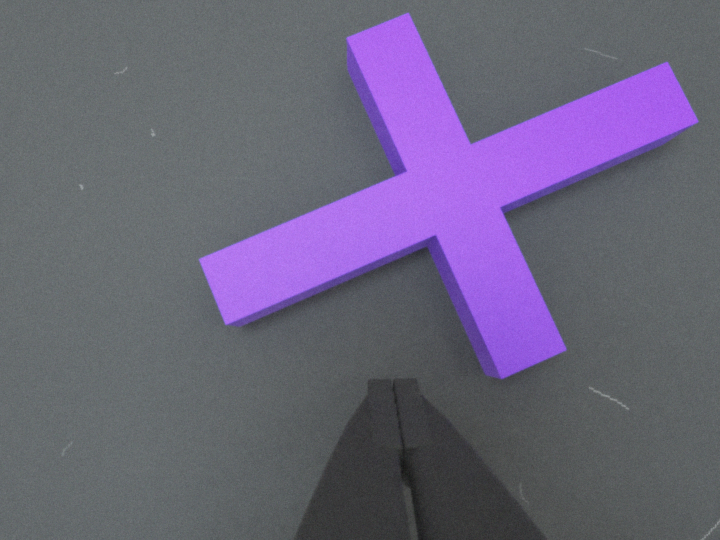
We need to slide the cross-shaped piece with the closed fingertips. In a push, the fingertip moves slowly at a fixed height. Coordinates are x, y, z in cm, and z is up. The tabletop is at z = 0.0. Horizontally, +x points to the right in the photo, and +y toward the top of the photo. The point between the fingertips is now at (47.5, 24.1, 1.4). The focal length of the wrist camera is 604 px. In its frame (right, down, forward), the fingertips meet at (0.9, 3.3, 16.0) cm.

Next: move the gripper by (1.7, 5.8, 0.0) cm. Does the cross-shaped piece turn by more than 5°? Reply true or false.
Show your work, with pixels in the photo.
The push goes from (392, 395) to (450, 183).
In the photo, it goes mostly up.
The center of mass is at (447, 197). Projected to the push's height, it's at (450, 193).
The push's line passes through the center of mass.
Pushing up, through the center of mass, slides it with almost no turn.
Answer: false

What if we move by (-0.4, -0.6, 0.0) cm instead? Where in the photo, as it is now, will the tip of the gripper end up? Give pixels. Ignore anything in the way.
(377, 418)
